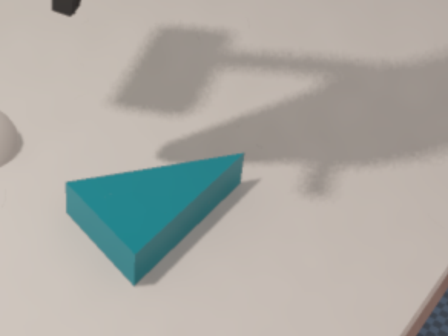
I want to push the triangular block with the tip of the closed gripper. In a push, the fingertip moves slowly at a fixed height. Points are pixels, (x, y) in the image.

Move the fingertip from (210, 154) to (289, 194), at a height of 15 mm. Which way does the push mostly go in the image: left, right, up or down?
right

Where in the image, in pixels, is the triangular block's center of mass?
(149, 209)

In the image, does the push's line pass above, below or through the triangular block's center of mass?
Above it

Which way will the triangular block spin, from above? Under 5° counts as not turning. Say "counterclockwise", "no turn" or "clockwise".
clockwise
